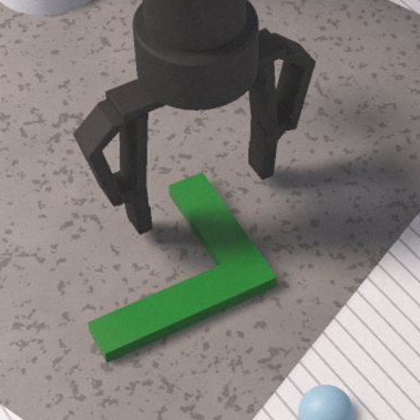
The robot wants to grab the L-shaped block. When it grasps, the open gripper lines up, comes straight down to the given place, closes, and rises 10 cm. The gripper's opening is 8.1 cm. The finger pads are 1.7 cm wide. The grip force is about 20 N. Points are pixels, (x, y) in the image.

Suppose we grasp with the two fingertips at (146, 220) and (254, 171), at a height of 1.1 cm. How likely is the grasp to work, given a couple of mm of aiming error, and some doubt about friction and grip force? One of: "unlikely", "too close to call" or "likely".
too close to call
